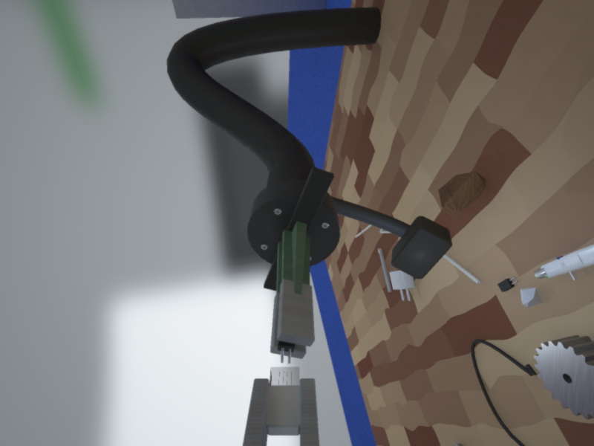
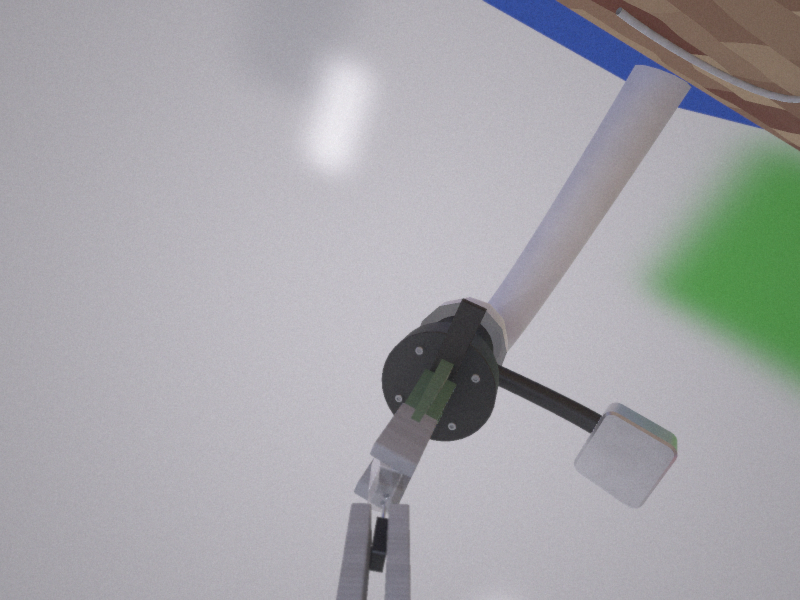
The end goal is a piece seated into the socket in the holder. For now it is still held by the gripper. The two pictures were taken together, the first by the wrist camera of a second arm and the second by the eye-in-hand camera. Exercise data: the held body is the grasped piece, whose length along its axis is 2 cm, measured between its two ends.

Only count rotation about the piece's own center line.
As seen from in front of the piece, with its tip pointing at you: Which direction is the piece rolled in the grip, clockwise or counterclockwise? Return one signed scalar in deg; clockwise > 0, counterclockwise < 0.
-8
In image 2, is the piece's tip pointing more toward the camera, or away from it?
away
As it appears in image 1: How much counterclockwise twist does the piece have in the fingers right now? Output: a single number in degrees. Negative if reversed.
8
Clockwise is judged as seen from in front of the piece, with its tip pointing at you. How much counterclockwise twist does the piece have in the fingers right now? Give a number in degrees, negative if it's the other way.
8
